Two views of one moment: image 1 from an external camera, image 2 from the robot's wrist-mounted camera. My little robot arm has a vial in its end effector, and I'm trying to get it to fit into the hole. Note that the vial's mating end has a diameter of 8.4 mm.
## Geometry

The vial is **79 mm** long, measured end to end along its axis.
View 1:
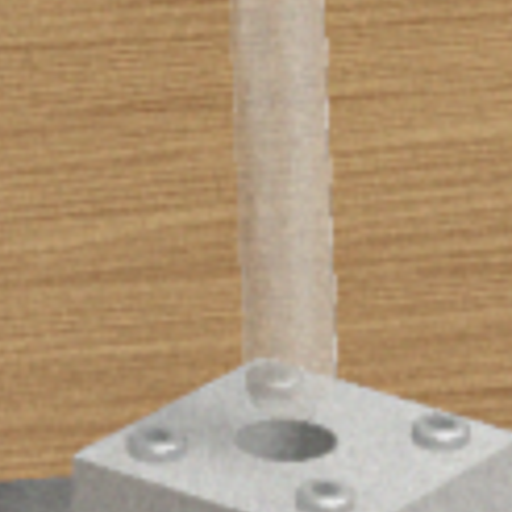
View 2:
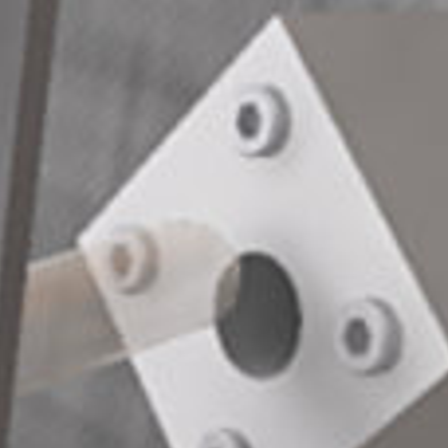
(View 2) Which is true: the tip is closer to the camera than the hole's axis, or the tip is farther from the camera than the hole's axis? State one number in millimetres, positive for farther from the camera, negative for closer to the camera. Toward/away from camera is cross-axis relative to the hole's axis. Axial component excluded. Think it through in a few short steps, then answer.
View 2: tip at (223, 260), hole at (256, 315)
View 1: tip at (292, 421), hole at (285, 440)
Let g be the gap along the axis, d the offset away from view 2's camera, and s the offset downward in view 2
s ≈ -4.3 mm
In view 2 it looks 1.9 mm out along the axis: 0.76 g + 0.65 d + 0.01 s = 1.9
In view 1 it looks 0.6 mm across the axis (right is positive): 0.9 d - 0.44 s = 0.6
Solving: g = 3.8 mm, d = -1.4 mm
Answer: -1.4
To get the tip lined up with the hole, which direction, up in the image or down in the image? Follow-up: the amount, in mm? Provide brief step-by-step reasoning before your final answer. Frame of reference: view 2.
Tip at (223, 260), hole at (256, 315)
Gap along the axis ≈ 3.9 mm
Pushed straight in, it lands at (265, 257)
Its miss has a component of 57.5 px up in the image
Scale that way ≈ 13.47 px/mm
Offset = 57.5 / 13.47 = 4.3 mm
Answer: down, 4.3 mm
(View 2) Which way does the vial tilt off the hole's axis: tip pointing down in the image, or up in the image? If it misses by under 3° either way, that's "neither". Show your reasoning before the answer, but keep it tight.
Tip at (223, 260)
10 mm back along its center line: (116, 297)
If it were straight, that would be at (113, 269)
The difference has a component of 28.7 px down in the image
At about 13.95 px/mm, that's 28.7 / 13.95 = 2.1 mm
Its rear end leans asin(2.1 / 10) = 12° that way, so its tip points up in the image
Answer: up
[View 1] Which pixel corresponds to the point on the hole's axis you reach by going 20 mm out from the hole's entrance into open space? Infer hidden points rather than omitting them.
(293, 236)
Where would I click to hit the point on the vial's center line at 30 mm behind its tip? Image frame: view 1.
(280, 91)
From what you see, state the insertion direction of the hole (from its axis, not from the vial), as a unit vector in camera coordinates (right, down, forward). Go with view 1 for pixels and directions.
[-0.02, 0.89, 0.46]
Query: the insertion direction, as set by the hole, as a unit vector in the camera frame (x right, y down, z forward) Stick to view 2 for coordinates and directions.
[0.90, -0.07, 0.43]
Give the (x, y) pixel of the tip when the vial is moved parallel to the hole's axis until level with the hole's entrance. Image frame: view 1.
(291, 460)
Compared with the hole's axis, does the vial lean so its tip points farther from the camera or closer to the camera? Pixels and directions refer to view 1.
closer
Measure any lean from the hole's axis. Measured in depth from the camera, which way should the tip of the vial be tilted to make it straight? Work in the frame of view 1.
Away from the camera
